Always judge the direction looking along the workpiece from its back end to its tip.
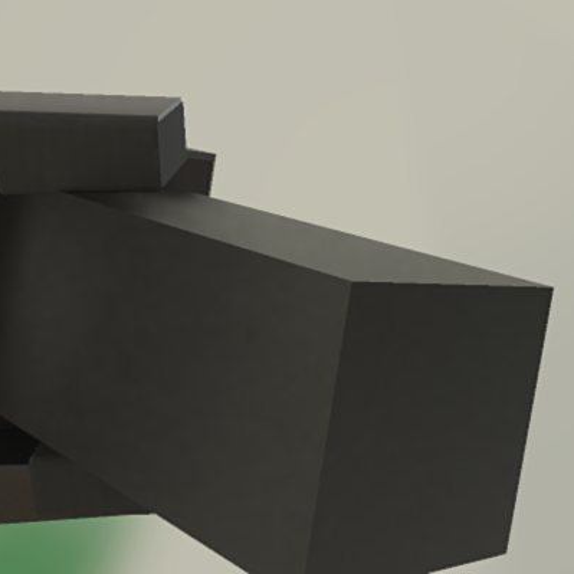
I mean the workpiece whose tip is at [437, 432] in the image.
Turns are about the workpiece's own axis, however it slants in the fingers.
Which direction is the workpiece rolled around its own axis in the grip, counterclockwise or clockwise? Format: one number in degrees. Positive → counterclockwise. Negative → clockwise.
14
